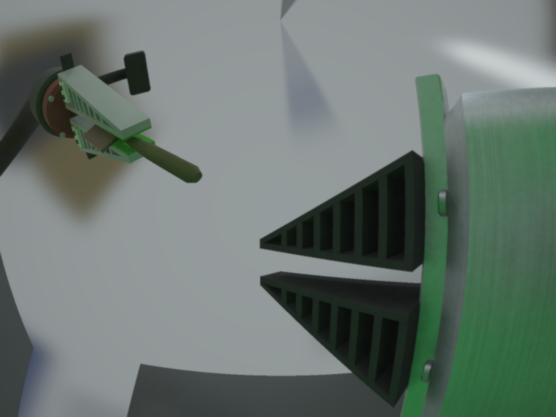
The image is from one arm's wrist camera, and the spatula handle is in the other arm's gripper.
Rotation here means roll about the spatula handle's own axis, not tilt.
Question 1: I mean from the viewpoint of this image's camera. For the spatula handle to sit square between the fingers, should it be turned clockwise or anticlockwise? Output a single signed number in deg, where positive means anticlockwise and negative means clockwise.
-18

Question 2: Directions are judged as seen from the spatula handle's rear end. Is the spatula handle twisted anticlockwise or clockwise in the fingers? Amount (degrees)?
clockwise, 18 degrees

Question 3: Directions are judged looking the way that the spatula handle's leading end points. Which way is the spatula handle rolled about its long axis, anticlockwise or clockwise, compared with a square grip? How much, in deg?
clockwise, 18 degrees
